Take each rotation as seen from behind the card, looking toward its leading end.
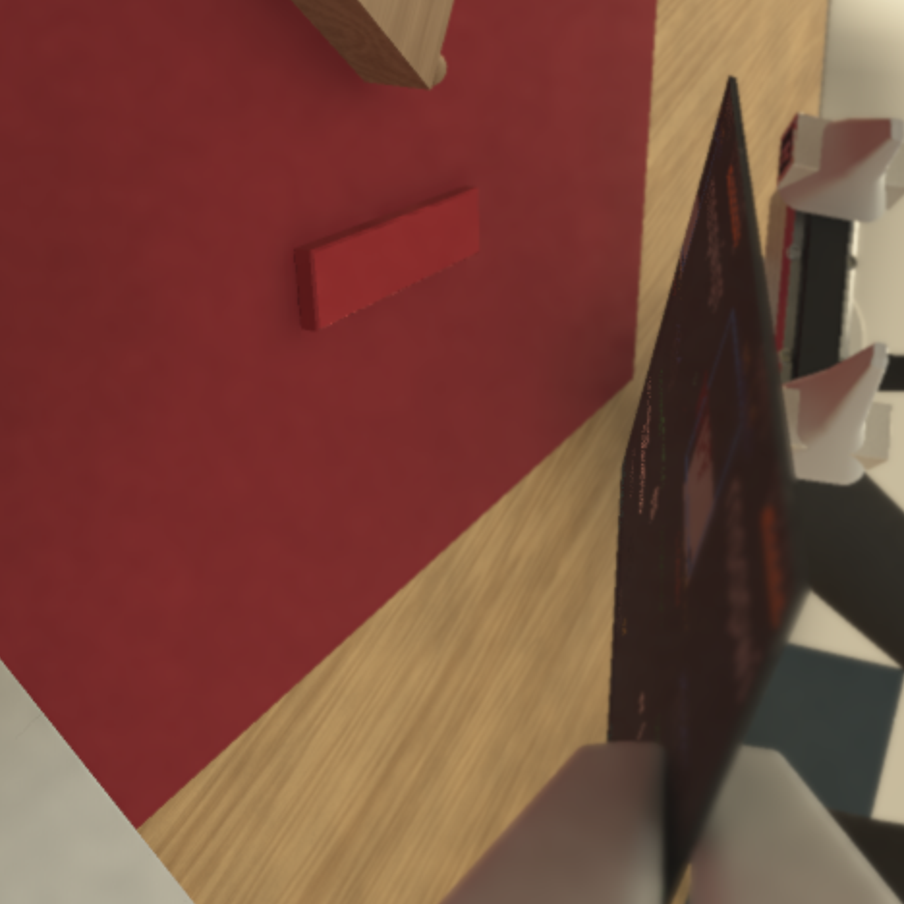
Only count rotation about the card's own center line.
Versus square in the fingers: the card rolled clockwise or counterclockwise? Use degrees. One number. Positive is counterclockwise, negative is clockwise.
-13.6
